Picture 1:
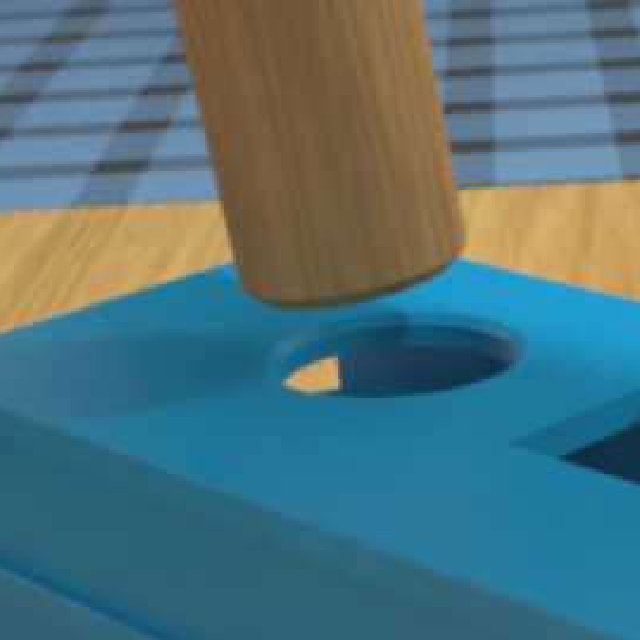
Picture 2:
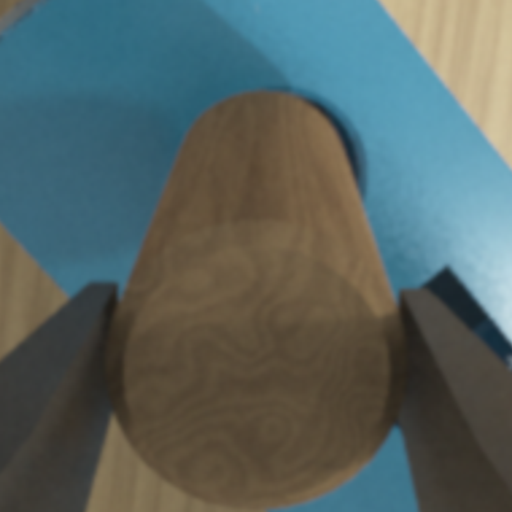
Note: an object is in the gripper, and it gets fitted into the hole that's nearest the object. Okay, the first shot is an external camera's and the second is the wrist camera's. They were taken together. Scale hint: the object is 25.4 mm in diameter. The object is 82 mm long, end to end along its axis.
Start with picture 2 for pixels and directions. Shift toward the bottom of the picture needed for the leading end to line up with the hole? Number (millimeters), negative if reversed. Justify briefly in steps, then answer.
Leading end at (261,173), hole at (277,176)
Gap along the axis ≈ 8.3 mm
Pushed straight in, it lands at (255,161)
Its miss has a component of 16.5 px toward the top of the picture
Scale that way ≈ 6.24 px/mm
Offset = 16.5 / 6.24 = 2.6 mm
Final answer: +2.6
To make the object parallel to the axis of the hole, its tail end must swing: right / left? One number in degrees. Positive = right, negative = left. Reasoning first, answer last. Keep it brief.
Leading end at (261,173)
50 mm back along its center line: (259,266)
If it were straight, that would be at (316,276)
The difference has a component of 57.0 px left
At about 9.13 px/mm, that's 57.0 / 9.13 = 6.2 mm
Its tail end leans asin(6.2 / 50) = 7° that way, so its leading end points right
Final answer: +7
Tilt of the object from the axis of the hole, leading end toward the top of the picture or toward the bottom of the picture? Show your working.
Leading end at (261,173)
50 mm back along its center line: (259,266)
If it were straight, that would be at (316,276)
The difference has a component of 11.6 px toward the top of the picture
At about 8.86 px/mm, that's 11.6 / 8.86 = 1.3 mm
Its tail end leans asin(1.3 / 50) = 1° that way, so its leading end points toward the bottom of the picture
Final answer: Down
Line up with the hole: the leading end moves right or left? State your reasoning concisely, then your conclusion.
Leading end at (261,173), hole at (277,176)
Gap along the axis ≈ 8.3 mm
Pushed straight in, it lands at (255,161)
Its miss has a component of 22.5 px left
Scale that way ≈ 6.35 px/mm
Offset = 22.5 / 6.35 = 3.5 mm
Final answer: Right
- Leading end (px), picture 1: (356,275)
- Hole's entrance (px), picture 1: (395,352)
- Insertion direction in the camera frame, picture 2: [-0.14, -0.17, 0.98]
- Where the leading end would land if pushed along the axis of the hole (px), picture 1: (362,347)
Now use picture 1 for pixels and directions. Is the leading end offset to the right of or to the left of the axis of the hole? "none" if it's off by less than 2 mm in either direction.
Left
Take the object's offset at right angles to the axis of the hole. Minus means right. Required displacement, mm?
-3.6 mm
